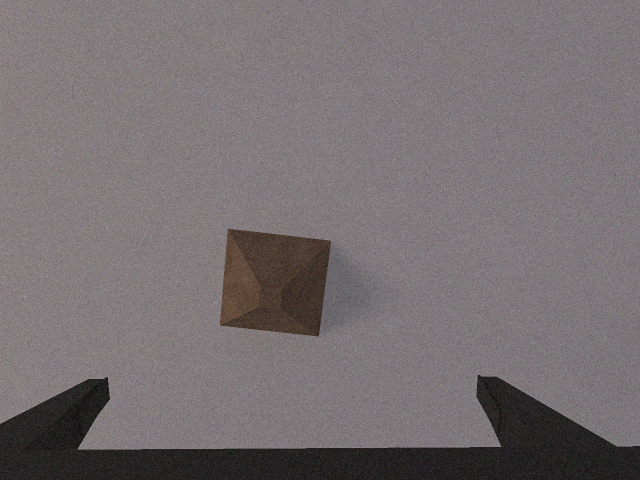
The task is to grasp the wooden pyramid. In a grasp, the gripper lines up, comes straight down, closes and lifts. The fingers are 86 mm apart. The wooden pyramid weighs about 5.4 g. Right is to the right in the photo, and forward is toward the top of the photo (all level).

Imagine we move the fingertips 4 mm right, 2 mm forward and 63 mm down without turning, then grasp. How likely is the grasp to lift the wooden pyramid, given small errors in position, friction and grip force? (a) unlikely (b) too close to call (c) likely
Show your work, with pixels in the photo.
Open fingertips: [189, 293] and [436, 291]
Their height above the table: 10 mm
Way in: clear.
The fingers overlap it by 6 mm from their tips.
They meet a corner or a slope.
That's too steep for friction to hold.
Answer: a

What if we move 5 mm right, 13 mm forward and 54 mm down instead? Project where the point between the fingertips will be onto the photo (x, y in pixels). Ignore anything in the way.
[317, 268]

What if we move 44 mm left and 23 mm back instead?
[115, 471]
